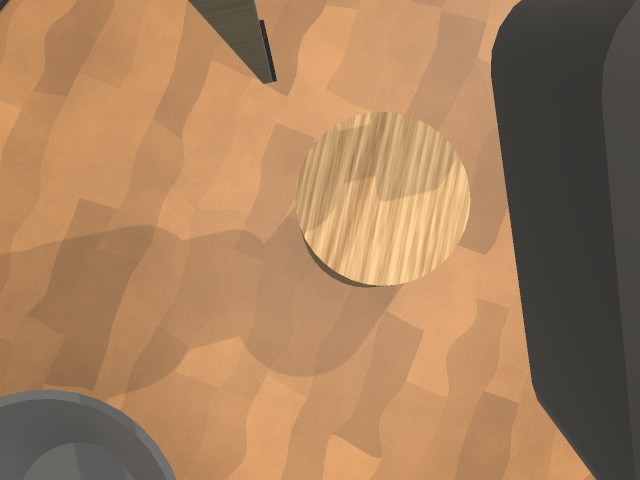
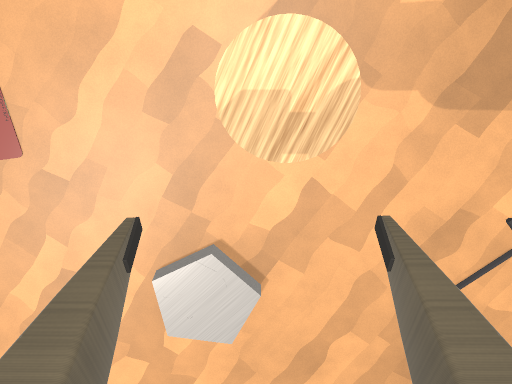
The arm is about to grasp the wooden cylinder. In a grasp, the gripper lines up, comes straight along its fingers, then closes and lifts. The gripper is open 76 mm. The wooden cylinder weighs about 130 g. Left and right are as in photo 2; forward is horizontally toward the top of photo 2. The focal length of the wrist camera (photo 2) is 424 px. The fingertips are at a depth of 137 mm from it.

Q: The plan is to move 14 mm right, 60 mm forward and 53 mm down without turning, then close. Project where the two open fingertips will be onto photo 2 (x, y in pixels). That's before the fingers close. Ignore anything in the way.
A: (196, 24) and (391, 22)

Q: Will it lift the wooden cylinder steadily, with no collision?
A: No.

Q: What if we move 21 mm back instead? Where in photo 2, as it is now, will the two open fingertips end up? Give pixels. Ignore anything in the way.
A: (147, 279) and (369, 278)

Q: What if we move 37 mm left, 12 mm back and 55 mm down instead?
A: (93, 194) and (260, 193)

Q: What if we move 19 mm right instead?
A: (199, 222) and (433, 221)

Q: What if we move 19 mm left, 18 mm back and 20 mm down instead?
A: (108, 244) and (306, 242)
